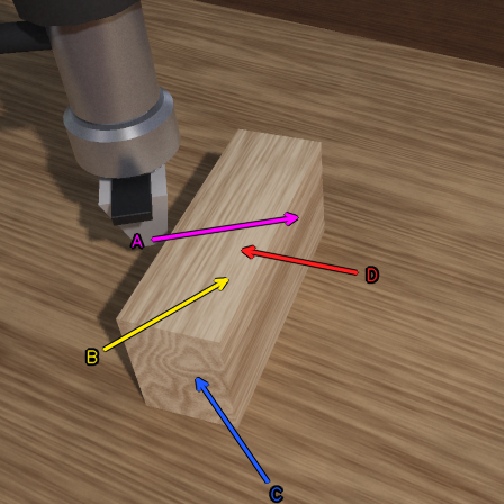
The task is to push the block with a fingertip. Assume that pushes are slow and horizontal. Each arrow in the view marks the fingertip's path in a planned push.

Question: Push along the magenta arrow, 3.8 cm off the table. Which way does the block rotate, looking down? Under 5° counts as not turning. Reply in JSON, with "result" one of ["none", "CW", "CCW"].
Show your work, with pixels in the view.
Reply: The push goes from [153, 239] to [295, 217].
In the view, it goes mostly right.
The center of mass is at [238, 267].
The push's line passes above the center of mass.
Pushing right, above the center of mass, turns it clockwise.
Answer: {"result": "CW"}
